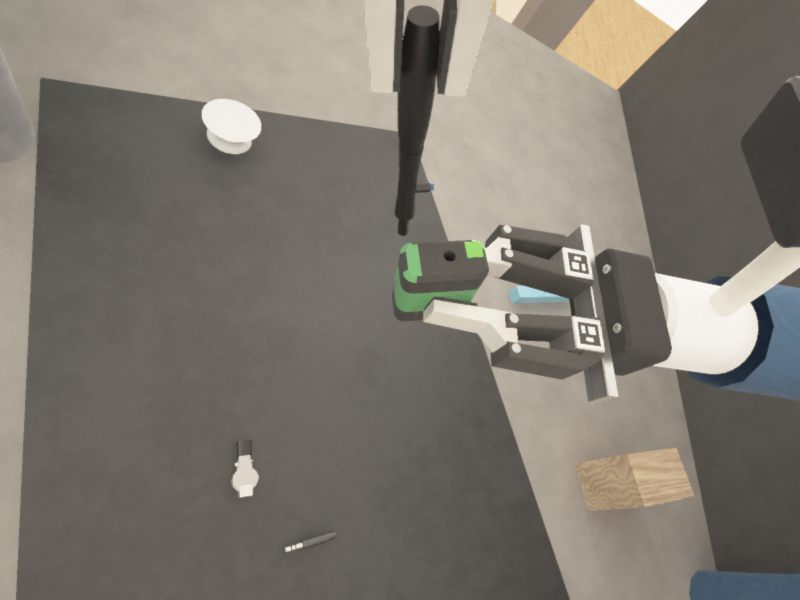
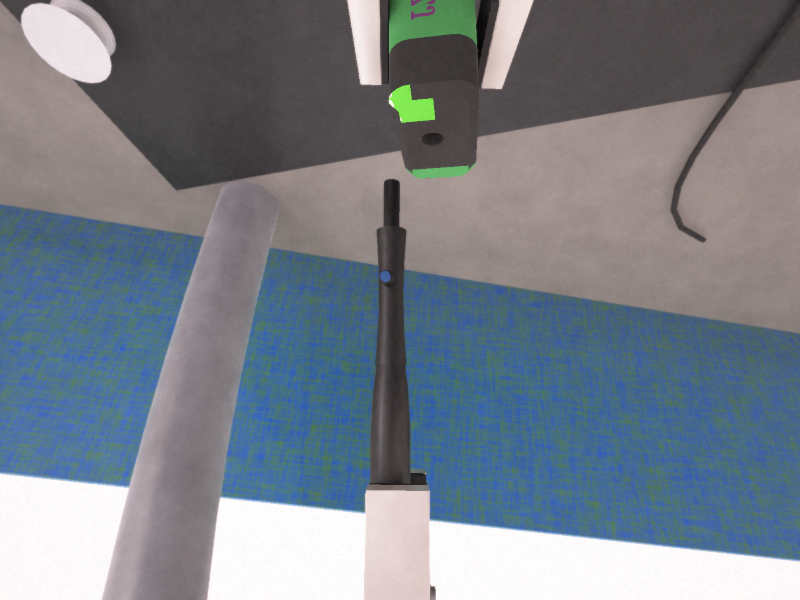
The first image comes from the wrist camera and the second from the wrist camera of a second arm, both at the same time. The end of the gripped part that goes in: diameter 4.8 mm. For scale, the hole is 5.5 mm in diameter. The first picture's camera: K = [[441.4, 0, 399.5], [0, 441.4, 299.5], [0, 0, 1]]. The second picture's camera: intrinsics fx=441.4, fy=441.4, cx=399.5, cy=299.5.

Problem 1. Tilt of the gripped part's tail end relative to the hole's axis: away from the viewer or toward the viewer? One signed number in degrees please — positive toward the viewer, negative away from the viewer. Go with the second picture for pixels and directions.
-3.1
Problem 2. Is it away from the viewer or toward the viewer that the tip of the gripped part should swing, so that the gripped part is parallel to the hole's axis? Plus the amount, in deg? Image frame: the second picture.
3.1° away
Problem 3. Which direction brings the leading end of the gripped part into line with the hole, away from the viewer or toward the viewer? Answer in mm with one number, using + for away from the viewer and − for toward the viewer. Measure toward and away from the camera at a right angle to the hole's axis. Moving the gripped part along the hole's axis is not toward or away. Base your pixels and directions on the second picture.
-21.2
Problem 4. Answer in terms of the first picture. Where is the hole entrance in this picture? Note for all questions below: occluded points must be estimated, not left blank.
(449, 256)
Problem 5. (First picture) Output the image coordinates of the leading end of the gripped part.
(402, 231)
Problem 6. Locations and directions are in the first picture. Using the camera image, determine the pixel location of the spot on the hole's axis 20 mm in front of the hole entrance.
(459, 232)
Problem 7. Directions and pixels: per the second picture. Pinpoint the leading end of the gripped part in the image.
(391, 182)
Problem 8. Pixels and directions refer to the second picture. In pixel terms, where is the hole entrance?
(432, 139)
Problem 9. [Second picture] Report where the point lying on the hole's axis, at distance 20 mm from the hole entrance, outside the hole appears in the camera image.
(434, 213)
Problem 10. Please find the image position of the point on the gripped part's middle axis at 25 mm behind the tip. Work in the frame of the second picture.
(391, 263)
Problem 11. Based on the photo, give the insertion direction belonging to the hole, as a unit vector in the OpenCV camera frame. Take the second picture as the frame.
[0.00, -0.97, 0.23]
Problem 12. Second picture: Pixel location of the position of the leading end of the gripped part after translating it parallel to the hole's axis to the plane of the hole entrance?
(391, 181)
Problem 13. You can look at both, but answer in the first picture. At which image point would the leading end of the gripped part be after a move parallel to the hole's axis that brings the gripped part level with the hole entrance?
(402, 232)
